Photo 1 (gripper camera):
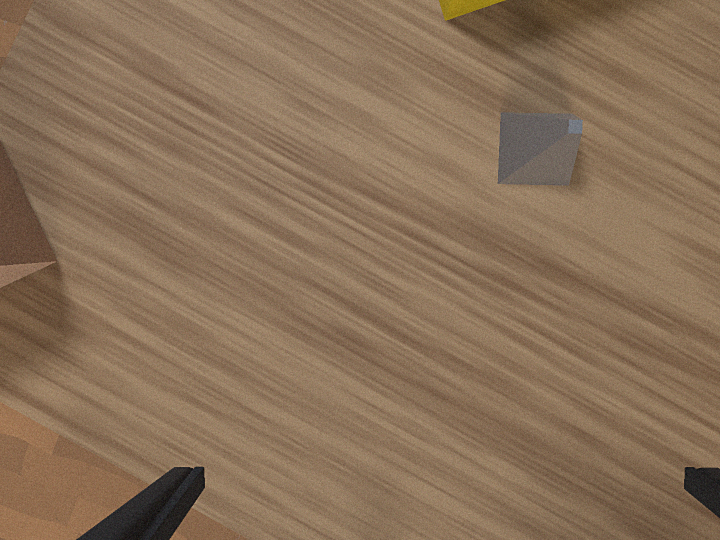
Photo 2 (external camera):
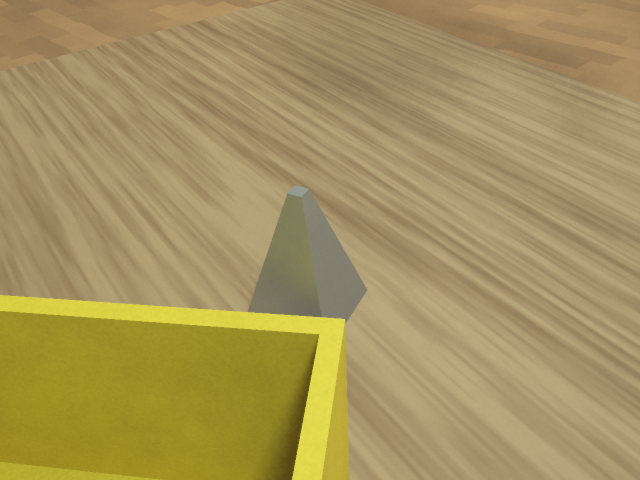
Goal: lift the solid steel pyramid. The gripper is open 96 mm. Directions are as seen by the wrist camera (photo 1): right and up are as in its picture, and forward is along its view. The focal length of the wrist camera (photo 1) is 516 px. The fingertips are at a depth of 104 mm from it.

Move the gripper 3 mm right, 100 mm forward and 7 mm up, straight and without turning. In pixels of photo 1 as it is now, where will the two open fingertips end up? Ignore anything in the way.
(288, 360) and (532, 358)

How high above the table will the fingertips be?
12 mm

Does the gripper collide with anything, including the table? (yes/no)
no
